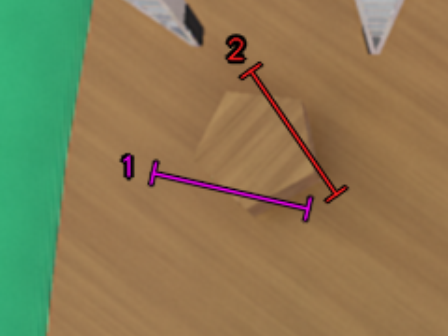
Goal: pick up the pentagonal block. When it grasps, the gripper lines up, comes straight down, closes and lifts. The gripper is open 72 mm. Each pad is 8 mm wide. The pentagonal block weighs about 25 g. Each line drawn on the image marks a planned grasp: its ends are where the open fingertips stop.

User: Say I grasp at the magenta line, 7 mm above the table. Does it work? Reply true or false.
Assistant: false
